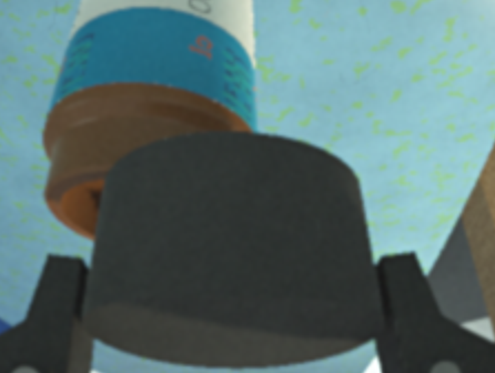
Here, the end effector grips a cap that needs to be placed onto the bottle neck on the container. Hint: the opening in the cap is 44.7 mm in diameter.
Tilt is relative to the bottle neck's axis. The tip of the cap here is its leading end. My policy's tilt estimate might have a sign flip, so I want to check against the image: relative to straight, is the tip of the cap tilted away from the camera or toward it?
The tip is tilted away from the camera.
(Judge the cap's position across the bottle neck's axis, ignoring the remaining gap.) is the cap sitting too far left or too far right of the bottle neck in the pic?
too far right
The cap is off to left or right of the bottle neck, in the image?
Right
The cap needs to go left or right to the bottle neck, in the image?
Left
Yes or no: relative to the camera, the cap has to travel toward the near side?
No
